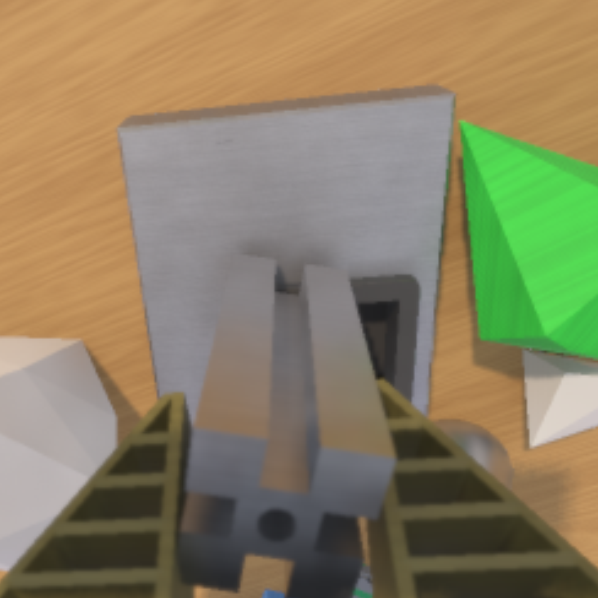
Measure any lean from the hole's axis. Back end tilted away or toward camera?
toward

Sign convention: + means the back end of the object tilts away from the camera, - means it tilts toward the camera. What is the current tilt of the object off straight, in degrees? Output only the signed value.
-2

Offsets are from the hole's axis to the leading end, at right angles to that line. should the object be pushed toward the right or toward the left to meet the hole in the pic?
toward the right

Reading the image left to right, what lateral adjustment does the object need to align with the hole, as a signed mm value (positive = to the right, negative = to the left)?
+14.5 mm

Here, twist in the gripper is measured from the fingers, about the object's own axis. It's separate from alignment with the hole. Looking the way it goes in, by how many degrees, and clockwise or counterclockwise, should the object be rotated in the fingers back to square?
It should be rotated 12° counterclockwise back to square.

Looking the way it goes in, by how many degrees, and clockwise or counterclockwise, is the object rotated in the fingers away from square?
It's rotated 12° clockwise away from square.

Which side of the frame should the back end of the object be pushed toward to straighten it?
Right

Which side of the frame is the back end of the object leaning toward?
Left

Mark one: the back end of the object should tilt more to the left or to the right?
right

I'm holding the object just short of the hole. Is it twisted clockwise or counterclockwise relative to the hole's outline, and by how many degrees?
Clockwise, 12 degrees.

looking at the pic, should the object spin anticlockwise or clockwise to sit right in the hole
anticlockwise

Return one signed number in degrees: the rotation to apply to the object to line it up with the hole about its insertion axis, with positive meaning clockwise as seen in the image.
-12

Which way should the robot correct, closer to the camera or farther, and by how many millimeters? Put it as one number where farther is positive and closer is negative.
+16.2 mm

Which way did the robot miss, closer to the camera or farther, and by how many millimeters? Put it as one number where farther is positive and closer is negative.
-16.2 mm
